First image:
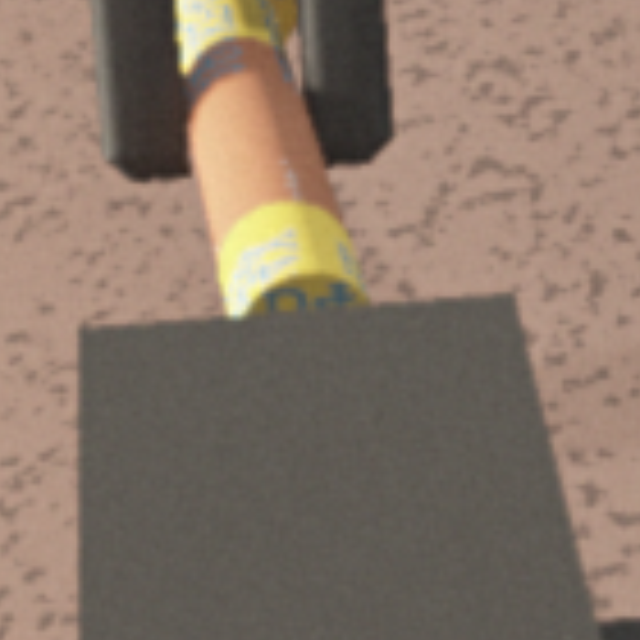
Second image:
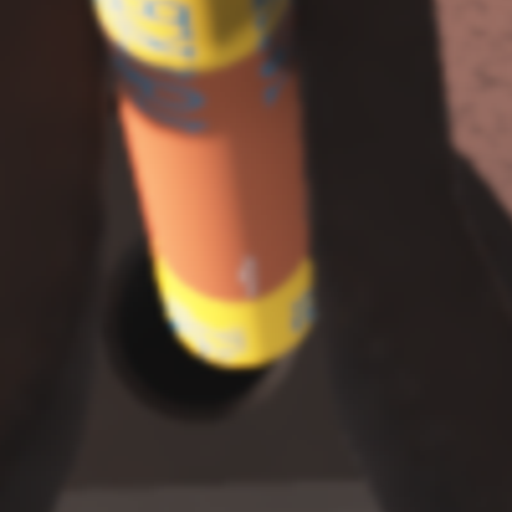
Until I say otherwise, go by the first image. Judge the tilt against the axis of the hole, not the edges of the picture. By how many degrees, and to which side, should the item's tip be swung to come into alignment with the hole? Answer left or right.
4 degrees, left

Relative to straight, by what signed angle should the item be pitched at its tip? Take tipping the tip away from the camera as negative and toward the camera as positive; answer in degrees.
-10°

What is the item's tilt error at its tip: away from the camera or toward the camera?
The tip is off by 10° toward the camera.

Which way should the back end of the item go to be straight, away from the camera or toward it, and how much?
Toward the camera, 10 degrees.

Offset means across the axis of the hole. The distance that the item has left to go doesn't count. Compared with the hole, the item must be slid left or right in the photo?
Left

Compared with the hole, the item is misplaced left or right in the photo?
Right

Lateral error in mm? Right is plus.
3 mm
